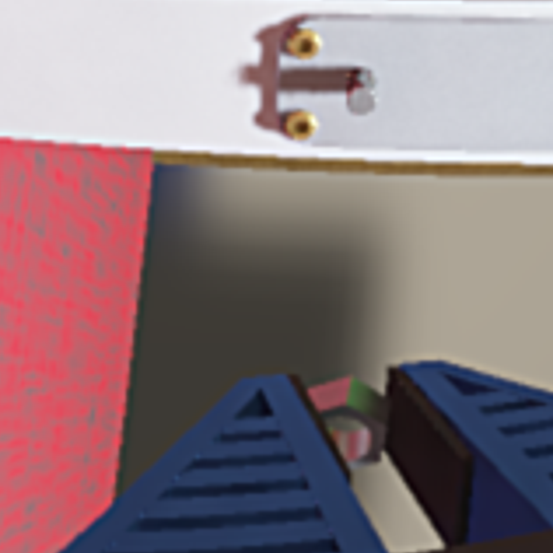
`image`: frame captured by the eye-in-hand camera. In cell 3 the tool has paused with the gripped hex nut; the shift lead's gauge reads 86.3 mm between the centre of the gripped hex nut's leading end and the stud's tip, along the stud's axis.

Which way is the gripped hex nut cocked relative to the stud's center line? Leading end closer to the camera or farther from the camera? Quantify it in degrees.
Unclear from this view: somewhere between 14.0 degrees closer and 19.0 degrees farther. I'd look again from closer, or from another side.
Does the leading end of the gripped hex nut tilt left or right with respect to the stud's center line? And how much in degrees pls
Can't tell exactly from this view: somewhere between 4.0 degrees left and 26.0 degrees right. A closer look or another angle would help.
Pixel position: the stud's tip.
(361, 102)
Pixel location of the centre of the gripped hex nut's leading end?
(347, 410)
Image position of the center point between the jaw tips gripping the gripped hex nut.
(341, 412)
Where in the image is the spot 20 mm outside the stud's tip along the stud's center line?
(364, 151)
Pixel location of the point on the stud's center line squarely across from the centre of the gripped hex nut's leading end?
(368, 411)
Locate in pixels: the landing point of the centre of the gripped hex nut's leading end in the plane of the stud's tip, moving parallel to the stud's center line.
(349, 101)
